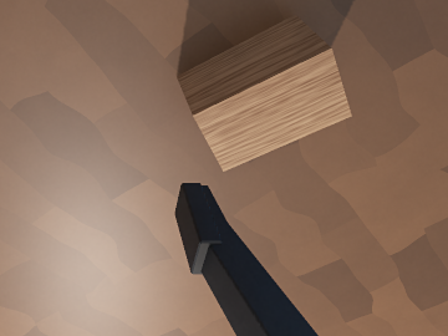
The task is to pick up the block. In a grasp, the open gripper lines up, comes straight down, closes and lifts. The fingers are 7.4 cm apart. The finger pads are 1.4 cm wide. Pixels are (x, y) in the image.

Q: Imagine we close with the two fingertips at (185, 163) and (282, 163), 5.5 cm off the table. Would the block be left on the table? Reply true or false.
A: true
